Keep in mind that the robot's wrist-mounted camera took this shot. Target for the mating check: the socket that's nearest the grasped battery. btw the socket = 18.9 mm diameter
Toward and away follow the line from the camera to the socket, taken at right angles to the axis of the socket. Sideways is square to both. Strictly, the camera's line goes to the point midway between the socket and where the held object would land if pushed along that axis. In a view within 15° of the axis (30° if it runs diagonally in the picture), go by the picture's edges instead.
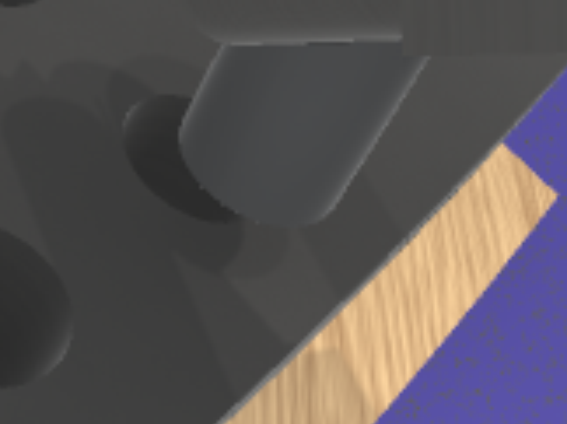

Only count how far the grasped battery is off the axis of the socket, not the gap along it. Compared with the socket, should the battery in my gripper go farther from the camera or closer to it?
It should go farther from the camera.

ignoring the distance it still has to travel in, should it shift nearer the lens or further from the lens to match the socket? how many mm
further from the lens, 7 mm

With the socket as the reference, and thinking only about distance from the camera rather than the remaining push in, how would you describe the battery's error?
Closer to the camera than the target

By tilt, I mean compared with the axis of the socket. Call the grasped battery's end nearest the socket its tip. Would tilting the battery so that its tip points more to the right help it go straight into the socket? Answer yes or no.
no

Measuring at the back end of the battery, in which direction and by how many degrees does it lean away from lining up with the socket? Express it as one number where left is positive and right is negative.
+6°

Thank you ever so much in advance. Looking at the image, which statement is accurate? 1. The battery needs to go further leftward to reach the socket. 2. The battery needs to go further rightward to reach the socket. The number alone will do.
1

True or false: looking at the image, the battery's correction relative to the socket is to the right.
False

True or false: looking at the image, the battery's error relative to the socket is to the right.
True
